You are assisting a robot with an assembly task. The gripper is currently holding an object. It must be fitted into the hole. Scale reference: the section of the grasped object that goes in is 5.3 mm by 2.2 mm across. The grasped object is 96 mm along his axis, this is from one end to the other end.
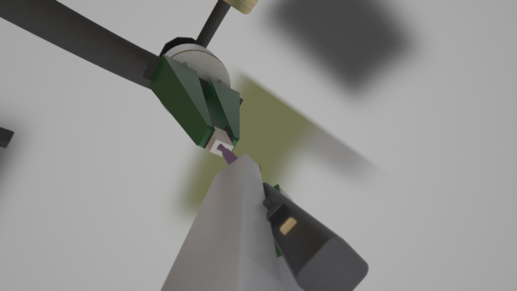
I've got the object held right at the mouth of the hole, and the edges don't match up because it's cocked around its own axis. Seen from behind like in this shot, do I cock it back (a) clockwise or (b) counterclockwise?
b

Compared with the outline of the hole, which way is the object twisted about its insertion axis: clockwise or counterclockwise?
It's twisted clockwise.

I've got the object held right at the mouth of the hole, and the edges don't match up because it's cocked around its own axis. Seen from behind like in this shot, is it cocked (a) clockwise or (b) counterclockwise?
a

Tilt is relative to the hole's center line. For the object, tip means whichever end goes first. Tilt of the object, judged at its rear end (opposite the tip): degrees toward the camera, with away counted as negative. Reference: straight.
7.5°

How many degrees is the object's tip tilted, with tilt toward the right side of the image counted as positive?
-6.1°

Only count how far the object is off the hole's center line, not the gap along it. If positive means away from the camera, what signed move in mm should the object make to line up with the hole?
+6 mm

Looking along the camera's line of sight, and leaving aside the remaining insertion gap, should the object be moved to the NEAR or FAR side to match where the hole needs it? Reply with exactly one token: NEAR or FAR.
FAR
